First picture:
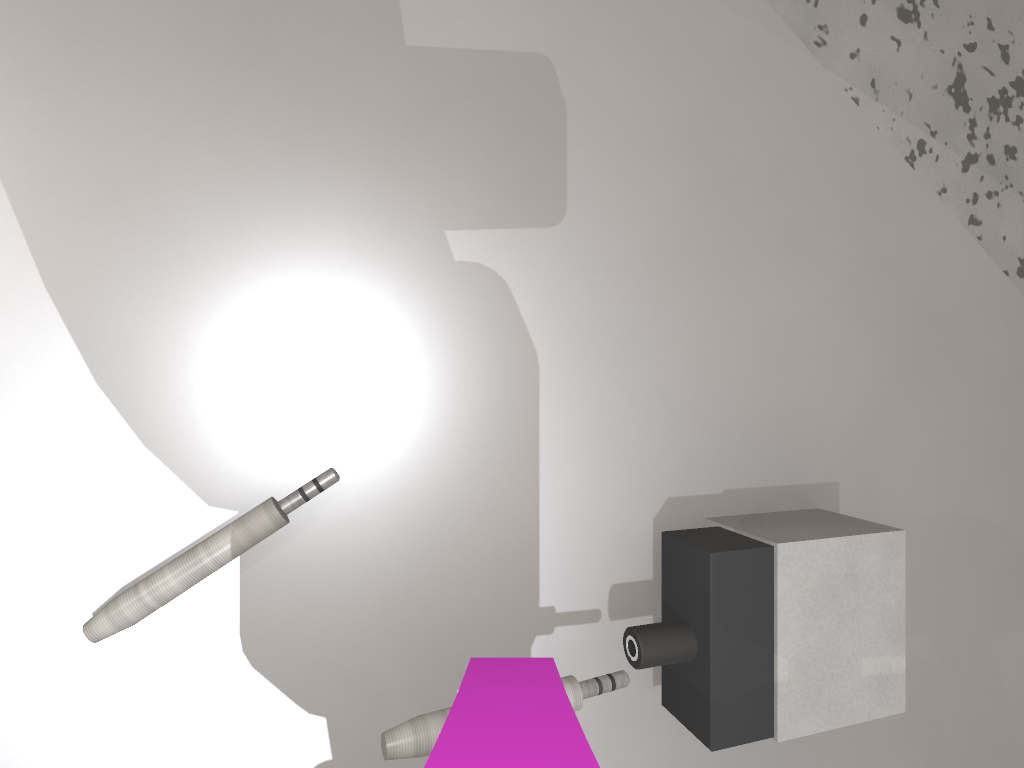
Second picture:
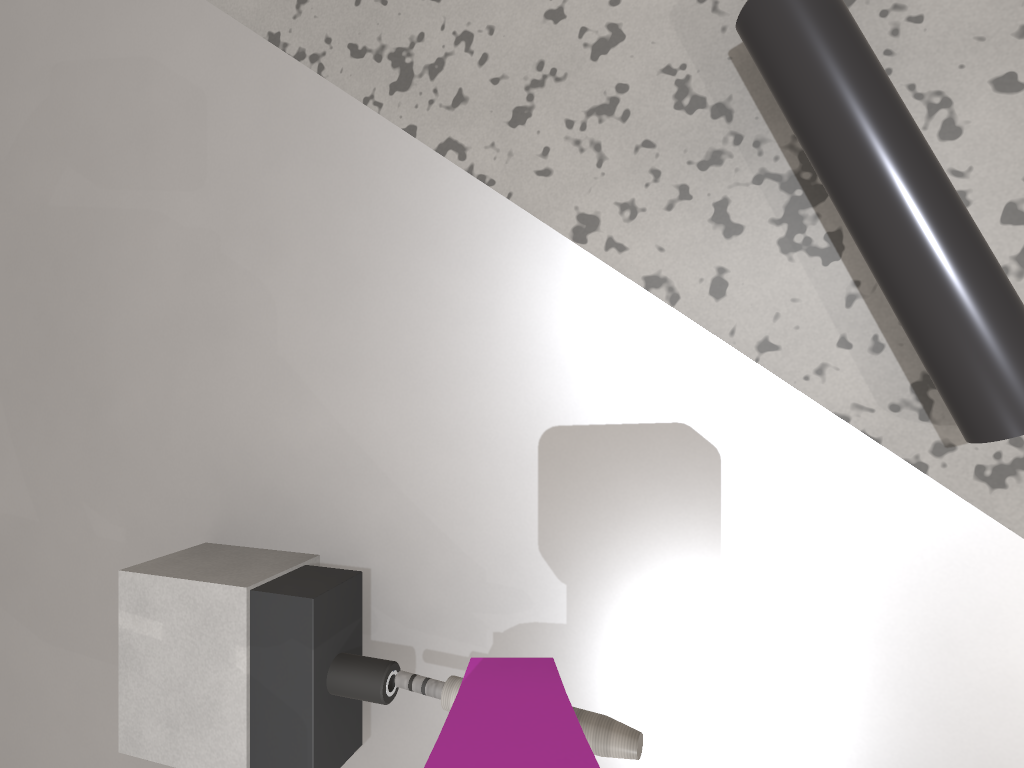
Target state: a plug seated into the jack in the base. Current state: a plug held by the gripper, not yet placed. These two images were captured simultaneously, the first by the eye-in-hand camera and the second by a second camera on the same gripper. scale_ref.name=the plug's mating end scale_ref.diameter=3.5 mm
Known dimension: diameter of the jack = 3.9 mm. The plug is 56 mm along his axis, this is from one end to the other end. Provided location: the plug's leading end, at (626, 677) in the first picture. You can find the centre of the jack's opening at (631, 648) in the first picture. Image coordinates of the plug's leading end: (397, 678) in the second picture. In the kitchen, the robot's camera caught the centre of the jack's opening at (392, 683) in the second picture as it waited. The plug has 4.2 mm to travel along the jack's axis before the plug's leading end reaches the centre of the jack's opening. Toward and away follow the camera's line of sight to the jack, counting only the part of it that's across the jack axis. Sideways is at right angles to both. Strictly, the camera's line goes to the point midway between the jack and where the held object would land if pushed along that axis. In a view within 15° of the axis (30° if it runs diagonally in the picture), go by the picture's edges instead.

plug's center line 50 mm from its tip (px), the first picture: (414, 737)
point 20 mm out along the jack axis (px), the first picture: (554, 660)
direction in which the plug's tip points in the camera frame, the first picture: [0.89, 0.00, 0.45]
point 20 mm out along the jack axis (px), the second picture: (469, 697)
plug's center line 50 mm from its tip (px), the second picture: (609, 737)
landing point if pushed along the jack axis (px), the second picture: (381, 675)
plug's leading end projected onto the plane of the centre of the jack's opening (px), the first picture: (642, 675)
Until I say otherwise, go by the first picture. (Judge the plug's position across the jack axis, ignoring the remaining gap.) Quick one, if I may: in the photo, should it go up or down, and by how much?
Up, 6 mm
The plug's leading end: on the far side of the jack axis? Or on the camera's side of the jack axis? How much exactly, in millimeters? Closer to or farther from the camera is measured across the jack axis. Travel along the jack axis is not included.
camera's side, 2 mm
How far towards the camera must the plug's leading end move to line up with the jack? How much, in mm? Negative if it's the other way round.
-2
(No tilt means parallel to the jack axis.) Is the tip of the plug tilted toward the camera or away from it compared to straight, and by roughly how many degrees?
Away from the camera, 7°
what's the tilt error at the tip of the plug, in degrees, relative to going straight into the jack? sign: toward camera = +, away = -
-7°
